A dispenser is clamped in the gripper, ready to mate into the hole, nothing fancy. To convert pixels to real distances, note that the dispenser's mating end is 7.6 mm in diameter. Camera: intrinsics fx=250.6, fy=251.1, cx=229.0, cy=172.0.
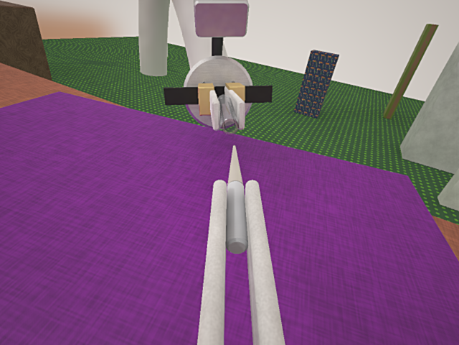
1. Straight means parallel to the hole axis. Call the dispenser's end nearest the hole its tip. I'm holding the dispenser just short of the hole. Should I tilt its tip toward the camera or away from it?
Toward the camera.
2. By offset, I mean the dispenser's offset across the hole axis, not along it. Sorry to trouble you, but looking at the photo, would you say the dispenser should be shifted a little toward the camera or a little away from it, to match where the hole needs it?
toward
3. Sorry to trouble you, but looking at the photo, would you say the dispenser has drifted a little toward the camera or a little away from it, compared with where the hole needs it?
away
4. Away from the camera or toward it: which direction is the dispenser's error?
Away from the camera.
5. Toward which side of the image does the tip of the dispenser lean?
Right
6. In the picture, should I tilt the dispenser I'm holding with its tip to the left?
Yes
